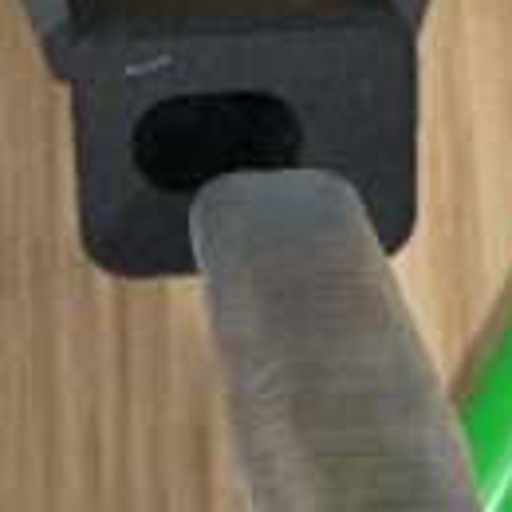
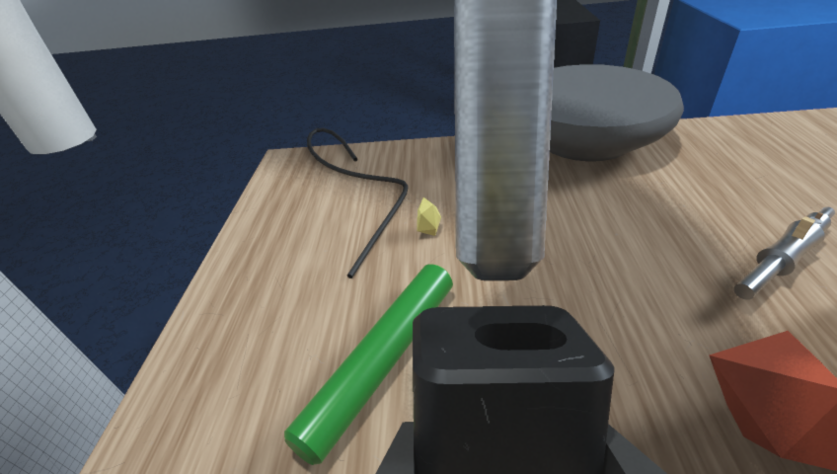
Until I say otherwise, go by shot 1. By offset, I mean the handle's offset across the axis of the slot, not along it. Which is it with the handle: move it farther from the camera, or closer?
Move it closer to the camera, 2.4 mm.

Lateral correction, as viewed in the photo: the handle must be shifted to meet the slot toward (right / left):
Left

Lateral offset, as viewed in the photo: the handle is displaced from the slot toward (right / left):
Right
